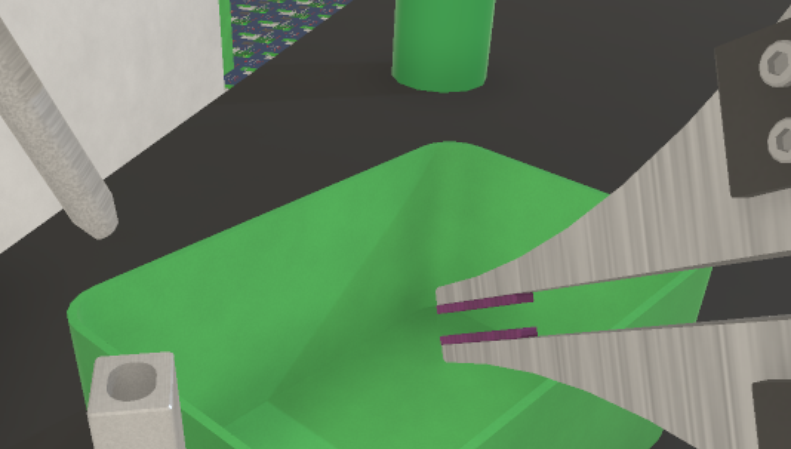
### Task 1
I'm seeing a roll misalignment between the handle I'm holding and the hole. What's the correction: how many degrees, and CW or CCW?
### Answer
15.1° CCW
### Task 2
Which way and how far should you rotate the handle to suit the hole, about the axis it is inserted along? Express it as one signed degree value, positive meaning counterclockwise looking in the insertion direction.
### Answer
+15.1°
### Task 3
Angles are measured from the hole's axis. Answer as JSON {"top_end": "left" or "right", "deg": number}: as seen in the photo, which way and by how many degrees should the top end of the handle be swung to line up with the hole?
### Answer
{"top_end": "right", "deg": 21.7}
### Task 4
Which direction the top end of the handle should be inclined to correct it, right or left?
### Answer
It should be inclined to the right.
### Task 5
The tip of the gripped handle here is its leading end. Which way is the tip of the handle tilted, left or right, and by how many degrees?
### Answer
Right, 21.7 degrees
